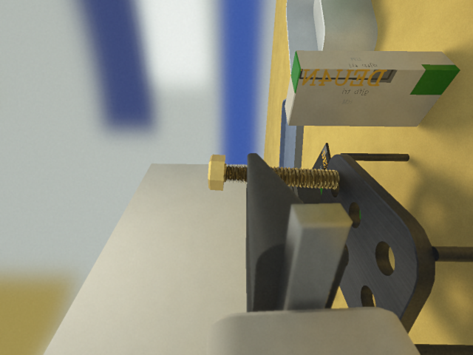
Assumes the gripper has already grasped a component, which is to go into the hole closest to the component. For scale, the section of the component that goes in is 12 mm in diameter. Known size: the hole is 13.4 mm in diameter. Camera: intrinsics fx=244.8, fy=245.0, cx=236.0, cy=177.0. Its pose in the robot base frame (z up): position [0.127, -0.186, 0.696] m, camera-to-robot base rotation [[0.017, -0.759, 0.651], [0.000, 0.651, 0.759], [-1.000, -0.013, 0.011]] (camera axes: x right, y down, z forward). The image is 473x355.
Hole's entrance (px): (334, 186)
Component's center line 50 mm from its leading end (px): (254, 174)
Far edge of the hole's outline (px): (330, 186)
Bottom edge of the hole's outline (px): (334, 197)
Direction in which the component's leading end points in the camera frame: [1.00, 0.06, 0.03]
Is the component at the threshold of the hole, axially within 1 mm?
Yes
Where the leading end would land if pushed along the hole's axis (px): (336, 179)
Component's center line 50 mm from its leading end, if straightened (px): (253, 178)
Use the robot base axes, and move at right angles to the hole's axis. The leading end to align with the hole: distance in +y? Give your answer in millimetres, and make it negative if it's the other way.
4.8
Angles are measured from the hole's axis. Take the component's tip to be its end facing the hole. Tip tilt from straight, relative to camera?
2° away from the camera.
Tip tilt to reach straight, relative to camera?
2° toward the camera.
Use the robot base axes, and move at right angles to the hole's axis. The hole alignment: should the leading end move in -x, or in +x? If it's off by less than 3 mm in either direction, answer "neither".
neither
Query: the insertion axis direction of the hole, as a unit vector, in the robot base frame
[0.00, 0.00, -1.00]
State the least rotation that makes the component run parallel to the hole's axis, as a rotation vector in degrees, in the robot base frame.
[-4, -1, 0]
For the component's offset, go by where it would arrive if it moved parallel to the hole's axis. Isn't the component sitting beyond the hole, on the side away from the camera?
No
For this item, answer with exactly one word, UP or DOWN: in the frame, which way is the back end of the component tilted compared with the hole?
UP
